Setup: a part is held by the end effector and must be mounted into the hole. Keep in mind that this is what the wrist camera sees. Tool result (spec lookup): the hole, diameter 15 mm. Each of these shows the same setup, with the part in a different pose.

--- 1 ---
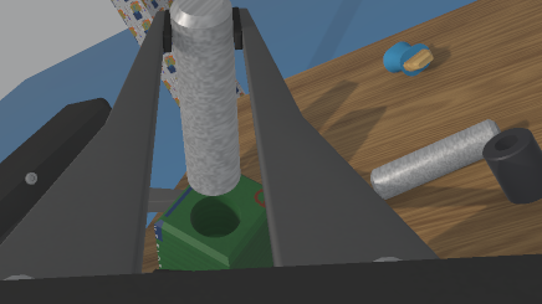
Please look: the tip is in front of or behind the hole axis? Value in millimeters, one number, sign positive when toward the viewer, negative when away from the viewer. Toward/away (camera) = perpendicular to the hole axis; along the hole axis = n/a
6
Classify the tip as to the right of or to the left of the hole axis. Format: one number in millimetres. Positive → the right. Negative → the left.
0
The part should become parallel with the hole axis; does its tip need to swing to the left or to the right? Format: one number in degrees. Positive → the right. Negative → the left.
-1
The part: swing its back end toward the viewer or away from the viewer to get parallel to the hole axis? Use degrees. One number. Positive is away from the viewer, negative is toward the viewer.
0
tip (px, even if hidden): (214, 179)
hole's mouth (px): (215, 216)
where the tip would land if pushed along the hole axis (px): (217, 233)
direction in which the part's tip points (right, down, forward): [0.03, 0.81, 0.58]
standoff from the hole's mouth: 23 mm

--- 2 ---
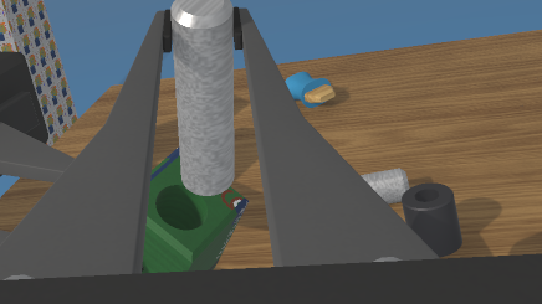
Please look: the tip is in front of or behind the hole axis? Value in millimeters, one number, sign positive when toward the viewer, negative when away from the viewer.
-1
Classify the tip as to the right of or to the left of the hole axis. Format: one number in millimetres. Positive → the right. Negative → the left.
3
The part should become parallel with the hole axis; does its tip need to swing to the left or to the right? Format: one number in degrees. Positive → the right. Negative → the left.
-18
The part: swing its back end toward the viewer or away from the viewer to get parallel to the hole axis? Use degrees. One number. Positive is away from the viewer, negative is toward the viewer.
6
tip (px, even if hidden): (208, 179)
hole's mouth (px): (181, 207)
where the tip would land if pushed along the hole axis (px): (194, 209)
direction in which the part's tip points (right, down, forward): [0.00, 0.81, 0.58]
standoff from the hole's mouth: 13 mm

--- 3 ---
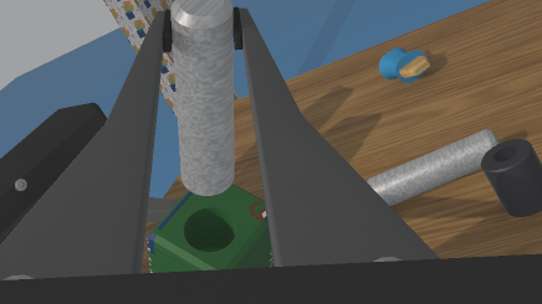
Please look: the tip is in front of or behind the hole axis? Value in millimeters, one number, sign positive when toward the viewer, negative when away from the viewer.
0
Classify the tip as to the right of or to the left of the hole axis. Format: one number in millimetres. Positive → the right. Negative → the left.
0
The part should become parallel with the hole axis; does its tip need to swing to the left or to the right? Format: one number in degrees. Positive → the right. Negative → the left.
0
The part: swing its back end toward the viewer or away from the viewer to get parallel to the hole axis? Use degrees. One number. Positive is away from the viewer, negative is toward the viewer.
0
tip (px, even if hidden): (208, 179)
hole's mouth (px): (209, 229)
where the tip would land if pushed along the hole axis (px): (209, 229)
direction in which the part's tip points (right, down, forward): [0.00, 0.81, 0.58]
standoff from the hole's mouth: 21 mm

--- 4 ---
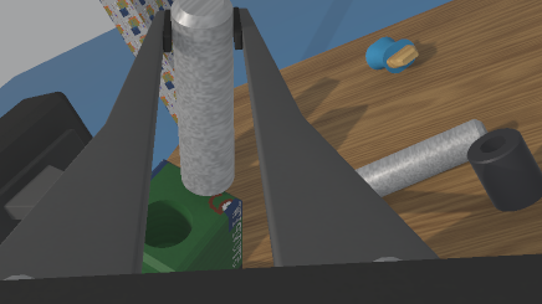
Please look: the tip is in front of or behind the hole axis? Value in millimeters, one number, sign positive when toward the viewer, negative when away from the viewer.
-11
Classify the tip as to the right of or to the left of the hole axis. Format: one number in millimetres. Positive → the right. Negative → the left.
12
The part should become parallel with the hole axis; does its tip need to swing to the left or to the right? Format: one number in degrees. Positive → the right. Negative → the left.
0
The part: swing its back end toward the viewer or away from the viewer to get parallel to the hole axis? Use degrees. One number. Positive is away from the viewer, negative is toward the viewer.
0
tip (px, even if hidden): (208, 179)
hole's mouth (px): (164, 223)
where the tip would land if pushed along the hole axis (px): (208, 185)
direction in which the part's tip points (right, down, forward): [0.00, 0.81, 0.58]
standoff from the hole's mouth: 2 mm

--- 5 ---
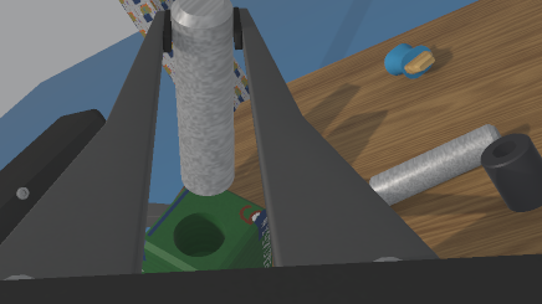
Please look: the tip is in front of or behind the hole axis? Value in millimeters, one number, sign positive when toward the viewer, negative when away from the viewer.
0
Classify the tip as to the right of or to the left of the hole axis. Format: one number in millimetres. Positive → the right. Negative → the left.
4
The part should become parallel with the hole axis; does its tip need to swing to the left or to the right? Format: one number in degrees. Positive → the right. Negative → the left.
2
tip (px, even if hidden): (208, 179)
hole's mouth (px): (199, 234)
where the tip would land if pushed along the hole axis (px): (213, 231)
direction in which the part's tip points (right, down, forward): [0.00, 0.81, 0.58]
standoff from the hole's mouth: 22 mm

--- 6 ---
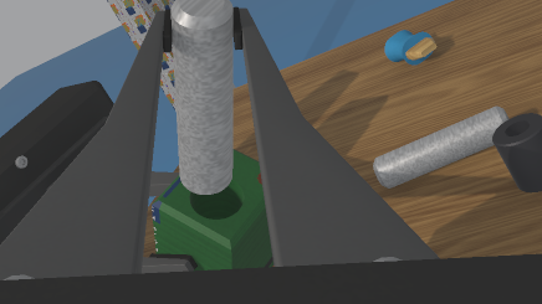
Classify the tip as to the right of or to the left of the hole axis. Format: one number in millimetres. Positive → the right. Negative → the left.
-3
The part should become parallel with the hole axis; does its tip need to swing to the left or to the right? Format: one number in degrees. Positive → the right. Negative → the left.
0
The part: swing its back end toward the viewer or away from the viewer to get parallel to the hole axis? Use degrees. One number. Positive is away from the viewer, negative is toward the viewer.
1
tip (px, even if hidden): (206, 178)
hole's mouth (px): (216, 197)
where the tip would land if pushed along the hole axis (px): (207, 197)
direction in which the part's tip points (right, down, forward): [-0.01, 0.81, 0.59]
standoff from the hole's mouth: 8 mm

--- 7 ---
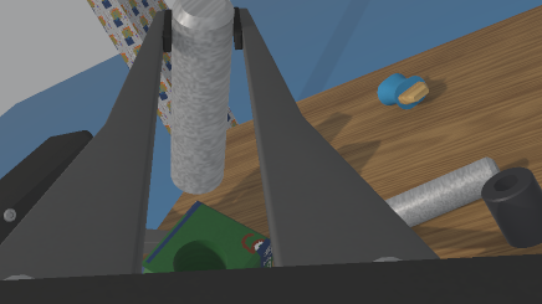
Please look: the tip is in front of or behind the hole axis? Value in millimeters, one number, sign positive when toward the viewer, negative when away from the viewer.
-10
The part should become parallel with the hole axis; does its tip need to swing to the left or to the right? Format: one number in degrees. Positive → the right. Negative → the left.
3
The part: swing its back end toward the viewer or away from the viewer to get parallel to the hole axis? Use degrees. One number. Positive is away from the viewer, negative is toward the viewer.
3
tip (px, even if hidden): (197, 177)
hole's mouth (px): (200, 262)
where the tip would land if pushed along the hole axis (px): (199, 231)
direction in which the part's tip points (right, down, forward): [-0.06, 0.80, 0.59]
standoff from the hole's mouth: 22 mm
